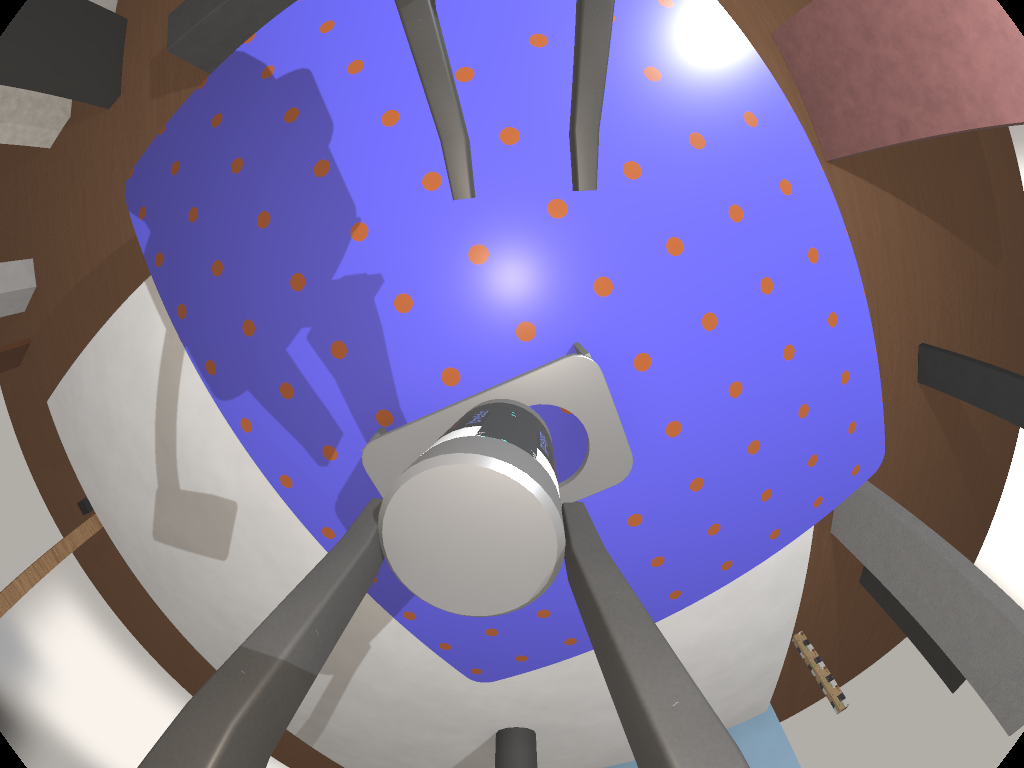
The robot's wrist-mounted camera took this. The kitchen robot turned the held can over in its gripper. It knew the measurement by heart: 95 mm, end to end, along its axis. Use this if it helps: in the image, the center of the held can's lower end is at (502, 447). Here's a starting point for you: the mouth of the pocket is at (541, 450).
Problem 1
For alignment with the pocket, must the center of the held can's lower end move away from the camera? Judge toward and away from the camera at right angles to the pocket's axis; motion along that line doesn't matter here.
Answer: yes
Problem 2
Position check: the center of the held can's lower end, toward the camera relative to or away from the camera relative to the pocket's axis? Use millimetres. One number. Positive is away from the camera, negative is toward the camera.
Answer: -5.3
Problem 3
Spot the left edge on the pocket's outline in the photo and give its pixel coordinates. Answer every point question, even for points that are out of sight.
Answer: (492, 453)
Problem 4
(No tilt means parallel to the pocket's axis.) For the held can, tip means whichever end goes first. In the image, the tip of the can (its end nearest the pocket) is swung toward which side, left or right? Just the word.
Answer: right
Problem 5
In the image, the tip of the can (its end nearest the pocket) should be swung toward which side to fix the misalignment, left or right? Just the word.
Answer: left
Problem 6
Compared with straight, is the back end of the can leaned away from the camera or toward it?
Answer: Toward the camera
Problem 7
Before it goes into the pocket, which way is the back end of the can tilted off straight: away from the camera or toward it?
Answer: The back end is tilted 10.5° toward the camera.
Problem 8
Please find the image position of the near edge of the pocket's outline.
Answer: (539, 404)
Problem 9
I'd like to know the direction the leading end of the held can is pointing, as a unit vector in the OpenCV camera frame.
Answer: [0.07, -0.10, 0.99]
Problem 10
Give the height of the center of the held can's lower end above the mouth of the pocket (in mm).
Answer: 5.0 mm
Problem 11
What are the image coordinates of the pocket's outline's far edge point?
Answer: (542, 491)
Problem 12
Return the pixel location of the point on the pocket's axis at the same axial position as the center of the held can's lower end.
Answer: (542, 454)
